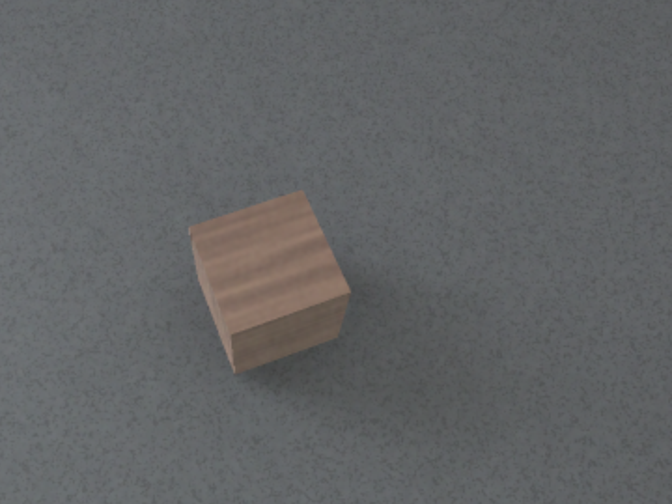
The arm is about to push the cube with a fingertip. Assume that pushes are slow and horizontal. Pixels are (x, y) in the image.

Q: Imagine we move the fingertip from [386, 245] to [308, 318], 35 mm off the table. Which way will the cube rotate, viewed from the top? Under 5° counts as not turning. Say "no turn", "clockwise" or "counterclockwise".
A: clockwise
